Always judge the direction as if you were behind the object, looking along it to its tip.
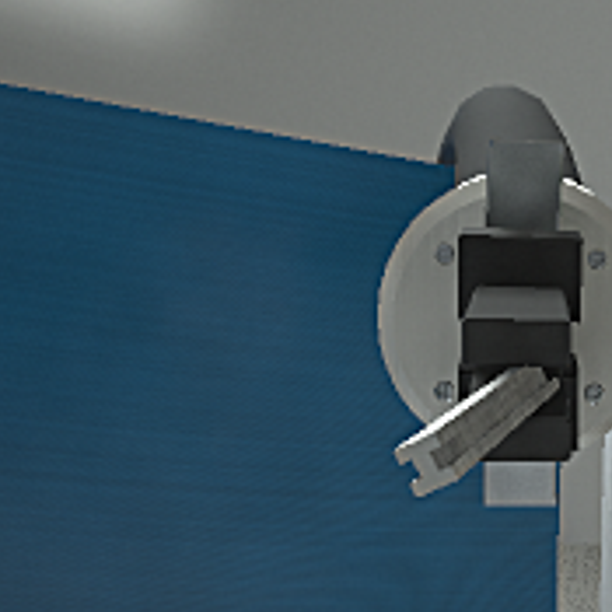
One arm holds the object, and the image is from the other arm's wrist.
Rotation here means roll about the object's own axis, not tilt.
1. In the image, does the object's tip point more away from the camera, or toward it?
Toward
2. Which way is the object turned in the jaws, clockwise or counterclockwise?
Clockwise
